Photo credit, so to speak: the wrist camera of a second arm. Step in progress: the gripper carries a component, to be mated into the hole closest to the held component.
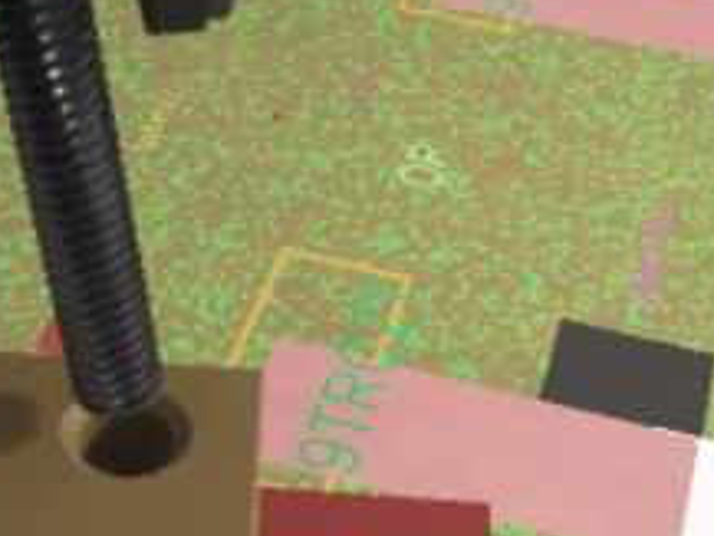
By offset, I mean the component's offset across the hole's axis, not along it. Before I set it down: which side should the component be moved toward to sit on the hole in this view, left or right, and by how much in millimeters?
Right, 0.9 millimeters
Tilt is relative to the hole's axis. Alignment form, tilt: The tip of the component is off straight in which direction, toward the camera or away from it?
The tip is off straight by 4° toward the camera.
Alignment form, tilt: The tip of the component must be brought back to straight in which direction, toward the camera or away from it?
The tip must be brought back 4° away from the camera.
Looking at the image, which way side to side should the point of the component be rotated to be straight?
Left
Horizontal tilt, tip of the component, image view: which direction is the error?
Right
